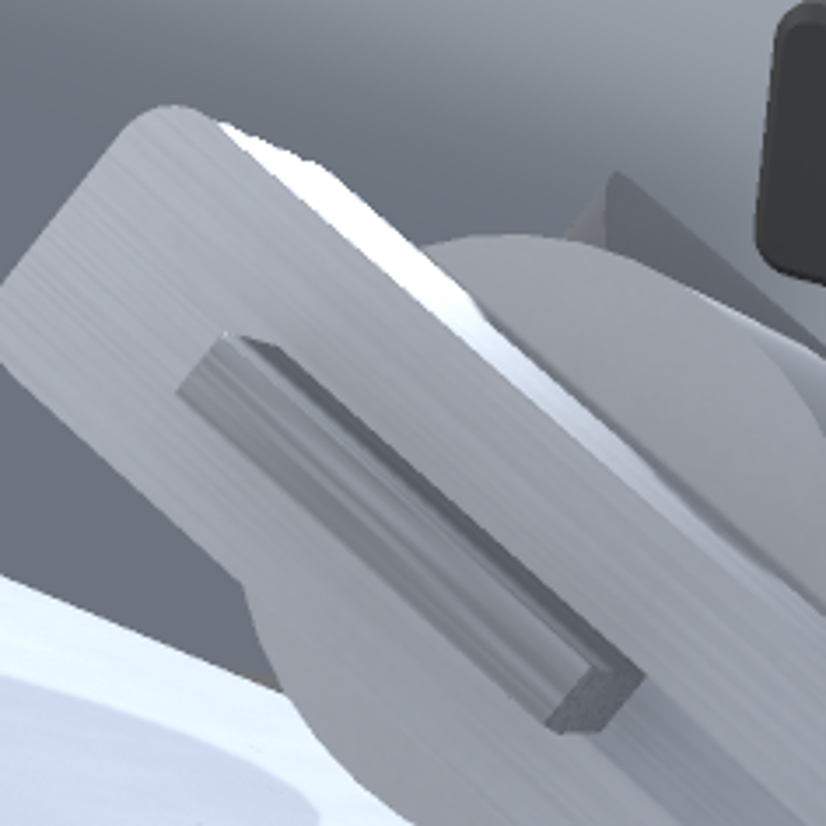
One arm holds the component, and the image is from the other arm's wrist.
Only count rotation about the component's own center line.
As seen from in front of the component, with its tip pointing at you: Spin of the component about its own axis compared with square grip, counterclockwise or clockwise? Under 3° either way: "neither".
clockwise
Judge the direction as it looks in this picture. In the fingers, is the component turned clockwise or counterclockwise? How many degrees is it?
24° clockwise
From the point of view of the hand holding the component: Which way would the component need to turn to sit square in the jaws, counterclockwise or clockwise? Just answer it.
clockwise
